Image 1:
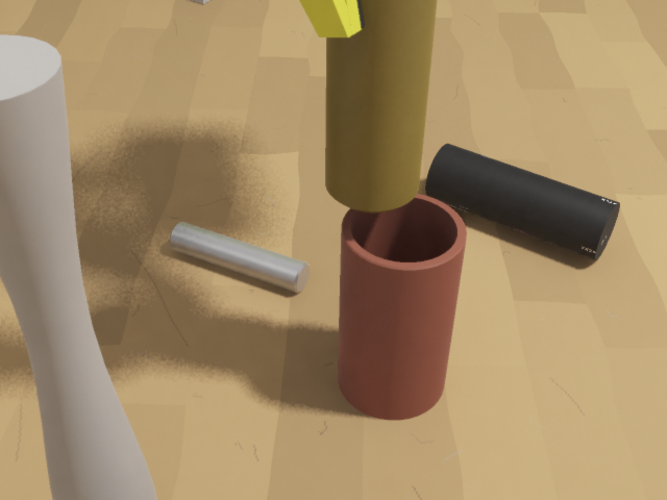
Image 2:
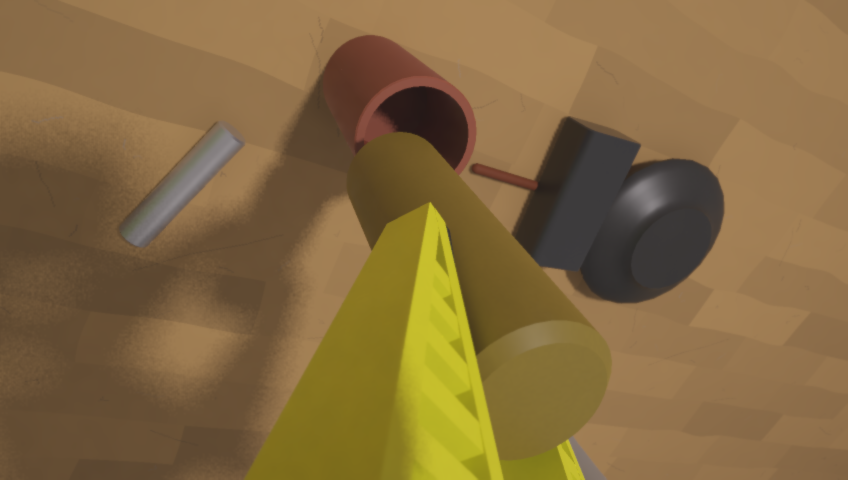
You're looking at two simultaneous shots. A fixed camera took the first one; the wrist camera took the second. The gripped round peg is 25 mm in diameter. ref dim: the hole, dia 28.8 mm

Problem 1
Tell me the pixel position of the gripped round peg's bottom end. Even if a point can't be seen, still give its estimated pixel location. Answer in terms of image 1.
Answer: [371, 189]

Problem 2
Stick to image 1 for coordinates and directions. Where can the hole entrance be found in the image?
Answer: [403, 227]

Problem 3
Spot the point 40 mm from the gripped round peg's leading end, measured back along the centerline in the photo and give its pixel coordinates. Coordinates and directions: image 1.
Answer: [379, 51]

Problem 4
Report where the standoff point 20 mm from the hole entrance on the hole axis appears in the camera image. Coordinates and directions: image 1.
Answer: [409, 165]

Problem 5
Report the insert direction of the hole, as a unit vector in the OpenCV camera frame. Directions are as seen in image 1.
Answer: [-0.02, 0.77, 0.64]

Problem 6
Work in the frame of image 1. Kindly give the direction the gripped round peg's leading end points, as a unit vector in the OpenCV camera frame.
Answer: [-0.02, 0.77, 0.64]

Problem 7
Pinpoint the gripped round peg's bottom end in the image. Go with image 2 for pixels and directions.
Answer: [394, 177]

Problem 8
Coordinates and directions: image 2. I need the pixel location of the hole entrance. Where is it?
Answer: [417, 140]

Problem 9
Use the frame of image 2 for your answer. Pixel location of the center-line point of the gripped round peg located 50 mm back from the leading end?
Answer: [461, 284]

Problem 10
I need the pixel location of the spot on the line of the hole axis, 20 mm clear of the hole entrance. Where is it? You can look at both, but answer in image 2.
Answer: [441, 168]

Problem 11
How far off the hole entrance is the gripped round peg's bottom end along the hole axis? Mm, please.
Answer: 8.5 mm

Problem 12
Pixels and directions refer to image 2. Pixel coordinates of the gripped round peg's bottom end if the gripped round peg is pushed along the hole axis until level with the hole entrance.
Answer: [386, 164]

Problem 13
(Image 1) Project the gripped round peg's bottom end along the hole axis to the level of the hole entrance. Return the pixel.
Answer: [370, 214]

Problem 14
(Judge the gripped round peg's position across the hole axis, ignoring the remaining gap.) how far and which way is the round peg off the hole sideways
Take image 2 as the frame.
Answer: 8.7 mm left

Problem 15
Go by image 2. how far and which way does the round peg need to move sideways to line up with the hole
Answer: 8.7 mm right

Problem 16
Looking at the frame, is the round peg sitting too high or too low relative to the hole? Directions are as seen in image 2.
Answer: Too low

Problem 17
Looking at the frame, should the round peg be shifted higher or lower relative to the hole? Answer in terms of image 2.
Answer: Higher

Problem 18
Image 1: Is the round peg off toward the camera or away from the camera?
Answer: away from the camera

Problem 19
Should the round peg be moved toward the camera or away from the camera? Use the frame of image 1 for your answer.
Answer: toward the camera
